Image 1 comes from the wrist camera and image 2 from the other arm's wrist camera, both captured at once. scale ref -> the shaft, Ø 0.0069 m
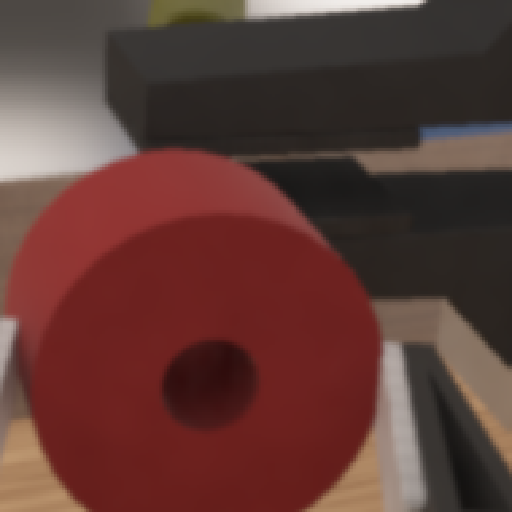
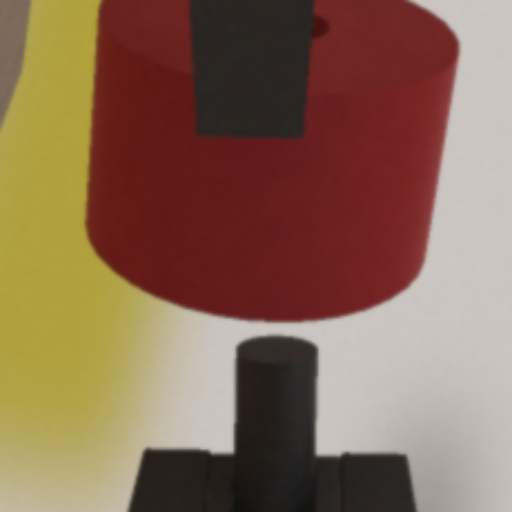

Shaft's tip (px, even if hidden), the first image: (176, 241)
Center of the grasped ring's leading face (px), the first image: (164, 304)
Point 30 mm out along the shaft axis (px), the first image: (161, 392)
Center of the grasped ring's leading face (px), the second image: (256, 231)
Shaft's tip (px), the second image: (277, 349)
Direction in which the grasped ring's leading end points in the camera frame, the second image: [-0.11, 0.93, 0.36]
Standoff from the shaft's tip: 9.9 mm
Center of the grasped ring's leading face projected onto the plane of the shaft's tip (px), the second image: (254, 346)
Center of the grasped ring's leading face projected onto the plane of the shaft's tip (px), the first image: (169, 259)
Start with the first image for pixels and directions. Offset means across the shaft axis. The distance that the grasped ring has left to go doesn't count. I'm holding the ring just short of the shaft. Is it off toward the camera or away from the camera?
It's off away from the camera.
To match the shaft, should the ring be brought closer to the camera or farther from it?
Closer
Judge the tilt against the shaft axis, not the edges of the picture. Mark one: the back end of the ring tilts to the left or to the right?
right
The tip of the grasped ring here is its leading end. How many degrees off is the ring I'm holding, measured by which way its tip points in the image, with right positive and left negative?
-13°
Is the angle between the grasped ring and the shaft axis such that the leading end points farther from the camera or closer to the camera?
Farther
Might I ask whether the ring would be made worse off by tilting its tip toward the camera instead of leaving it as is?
No
